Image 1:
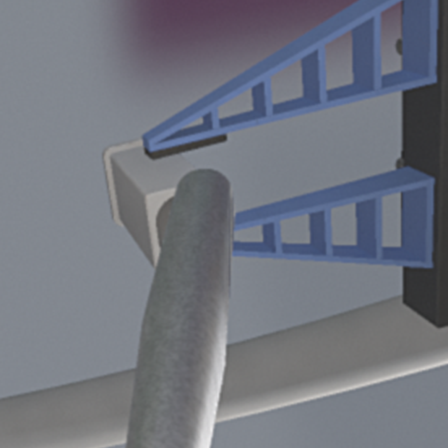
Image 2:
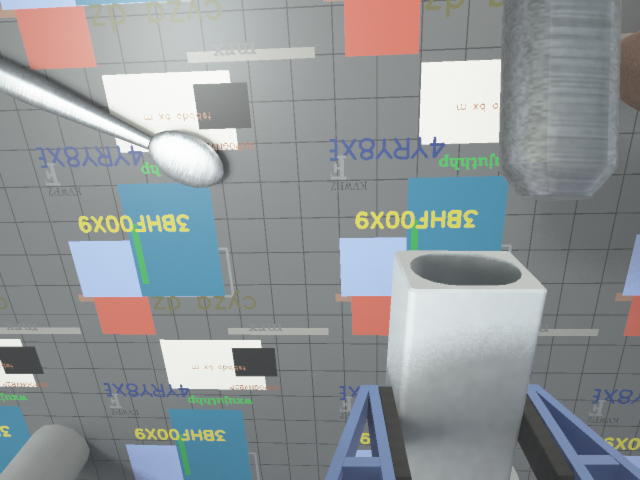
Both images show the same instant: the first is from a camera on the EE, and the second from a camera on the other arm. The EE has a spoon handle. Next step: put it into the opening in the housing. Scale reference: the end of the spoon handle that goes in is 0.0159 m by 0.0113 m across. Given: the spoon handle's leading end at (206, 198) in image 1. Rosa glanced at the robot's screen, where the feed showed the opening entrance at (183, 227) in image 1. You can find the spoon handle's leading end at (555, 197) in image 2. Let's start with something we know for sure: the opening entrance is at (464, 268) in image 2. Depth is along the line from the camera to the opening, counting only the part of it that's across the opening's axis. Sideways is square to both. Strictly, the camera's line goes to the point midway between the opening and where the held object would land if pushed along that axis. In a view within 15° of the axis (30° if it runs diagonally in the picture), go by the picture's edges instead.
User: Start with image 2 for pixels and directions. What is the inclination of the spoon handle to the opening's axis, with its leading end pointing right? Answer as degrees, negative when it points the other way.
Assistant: 7.1

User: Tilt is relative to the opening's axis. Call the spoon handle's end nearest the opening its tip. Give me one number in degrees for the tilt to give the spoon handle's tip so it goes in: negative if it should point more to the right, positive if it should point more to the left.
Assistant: +7.1°

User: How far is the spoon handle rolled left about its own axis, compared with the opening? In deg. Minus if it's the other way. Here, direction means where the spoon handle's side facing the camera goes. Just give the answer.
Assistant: -1.3

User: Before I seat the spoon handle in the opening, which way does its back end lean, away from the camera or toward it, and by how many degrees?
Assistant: Away from the camera, by 20.7 degrees.

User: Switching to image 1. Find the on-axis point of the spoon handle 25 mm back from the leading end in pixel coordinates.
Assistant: (198, 246)

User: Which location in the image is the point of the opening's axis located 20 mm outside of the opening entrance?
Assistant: (213, 261)

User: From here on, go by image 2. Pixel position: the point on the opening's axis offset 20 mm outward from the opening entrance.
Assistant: (481, 138)

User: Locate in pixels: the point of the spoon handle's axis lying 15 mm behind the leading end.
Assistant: (557, 93)

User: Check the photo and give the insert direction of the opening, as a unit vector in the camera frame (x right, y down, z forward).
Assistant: [-0.01, 0.93, 0.37]

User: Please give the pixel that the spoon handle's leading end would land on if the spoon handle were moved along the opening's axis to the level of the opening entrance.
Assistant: (540, 274)

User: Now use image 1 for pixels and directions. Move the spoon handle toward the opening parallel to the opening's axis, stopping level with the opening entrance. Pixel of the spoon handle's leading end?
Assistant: (188, 181)

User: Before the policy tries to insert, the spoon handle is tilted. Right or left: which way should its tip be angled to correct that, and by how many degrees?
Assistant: Left, 21.5 degrees

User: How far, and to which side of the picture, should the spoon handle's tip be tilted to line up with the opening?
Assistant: 21.5° to the left
